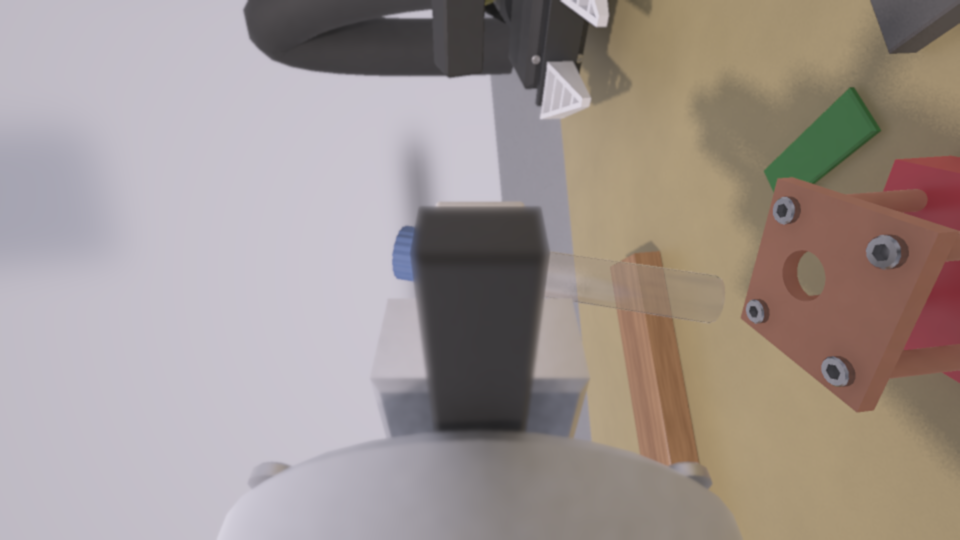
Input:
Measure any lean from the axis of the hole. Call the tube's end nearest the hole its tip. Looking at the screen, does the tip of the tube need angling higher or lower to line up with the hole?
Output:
Higher
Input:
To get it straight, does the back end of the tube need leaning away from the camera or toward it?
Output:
Toward the camera
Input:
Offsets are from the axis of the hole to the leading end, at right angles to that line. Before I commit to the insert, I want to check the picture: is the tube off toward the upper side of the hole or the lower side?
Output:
It's off toward the lower side in the picture.
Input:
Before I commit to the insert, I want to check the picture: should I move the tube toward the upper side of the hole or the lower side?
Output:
Move it toward the upper side in the picture.
